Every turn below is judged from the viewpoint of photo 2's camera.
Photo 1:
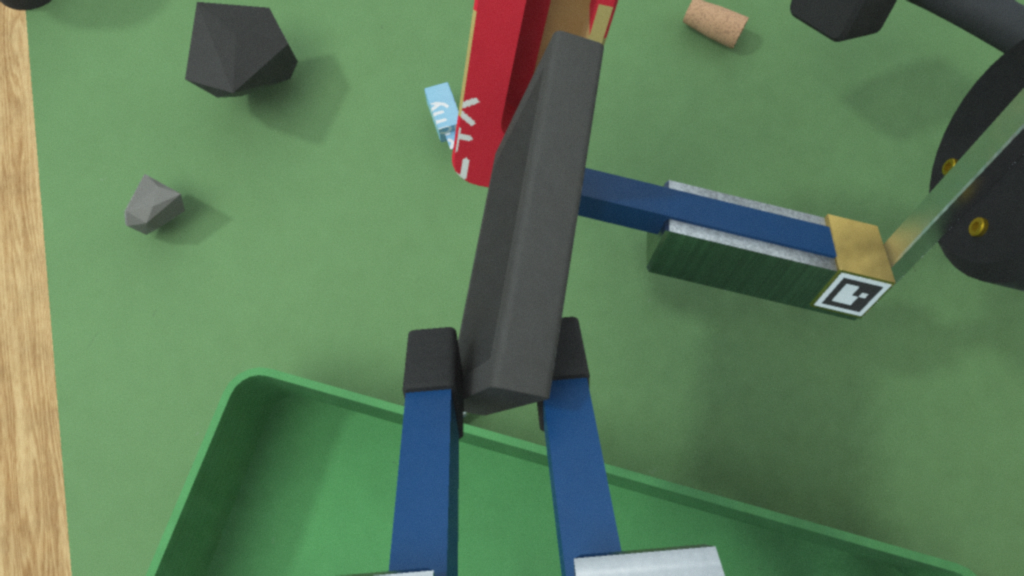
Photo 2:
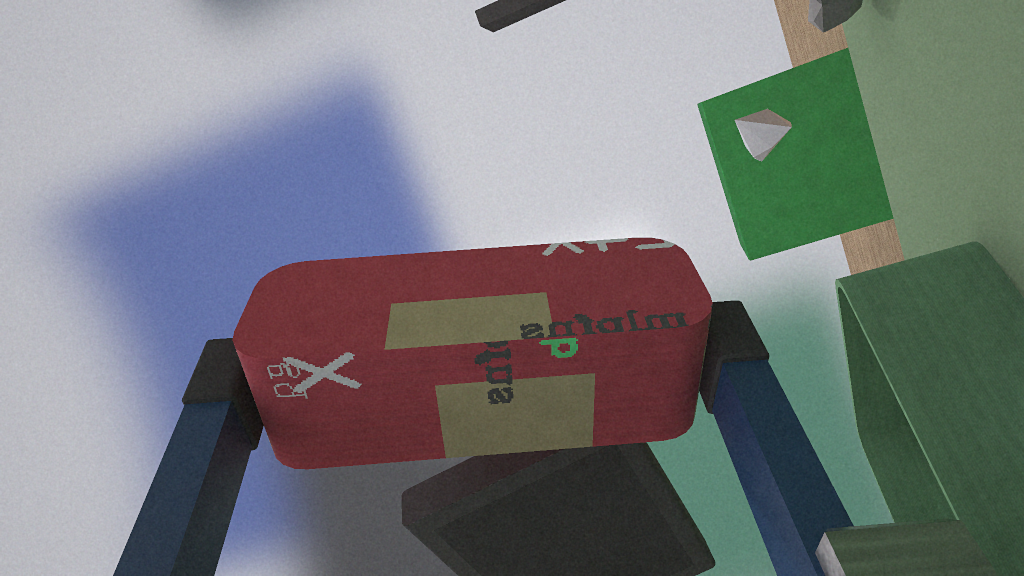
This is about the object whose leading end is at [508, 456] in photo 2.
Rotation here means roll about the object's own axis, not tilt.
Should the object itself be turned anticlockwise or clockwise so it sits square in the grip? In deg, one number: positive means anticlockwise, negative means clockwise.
-15
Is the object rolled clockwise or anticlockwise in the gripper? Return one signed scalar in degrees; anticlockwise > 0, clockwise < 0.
15
